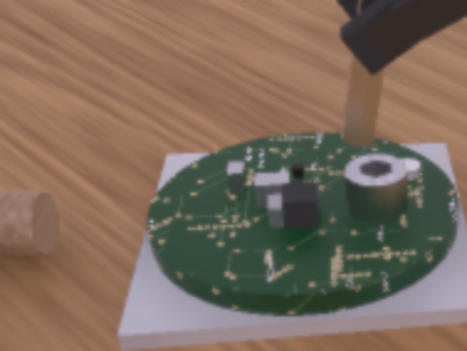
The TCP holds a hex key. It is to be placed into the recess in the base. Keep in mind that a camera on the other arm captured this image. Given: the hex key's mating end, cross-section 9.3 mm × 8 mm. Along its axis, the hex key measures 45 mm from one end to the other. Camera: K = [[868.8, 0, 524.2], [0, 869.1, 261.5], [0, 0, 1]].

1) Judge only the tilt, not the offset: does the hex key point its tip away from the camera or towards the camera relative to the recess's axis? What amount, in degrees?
away, 5°
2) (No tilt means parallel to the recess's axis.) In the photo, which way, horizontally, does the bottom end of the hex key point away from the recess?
Left
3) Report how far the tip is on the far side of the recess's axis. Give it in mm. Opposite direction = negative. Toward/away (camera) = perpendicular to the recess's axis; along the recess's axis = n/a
-0.5
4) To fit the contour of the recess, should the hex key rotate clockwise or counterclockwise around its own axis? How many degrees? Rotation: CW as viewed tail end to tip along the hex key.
Unclear from this view: probably between 20° clockwise and 13° counterclockwise. A closer look or another angle would help.
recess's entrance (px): (375, 168)
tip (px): (357, 139)
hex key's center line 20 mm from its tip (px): (366, 72)
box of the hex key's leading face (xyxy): [343, 132, 370, 148]
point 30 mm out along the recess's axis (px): (370, 64)
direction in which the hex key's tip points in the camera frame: [-0.24, 0.75, 0.61]
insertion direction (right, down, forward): [-0.06, 0.81, 0.58]
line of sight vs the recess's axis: 60°
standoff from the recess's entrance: 9.2 mm
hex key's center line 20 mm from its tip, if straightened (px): (352, 68)
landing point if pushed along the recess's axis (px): (358, 170)
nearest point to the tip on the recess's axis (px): (374, 138)
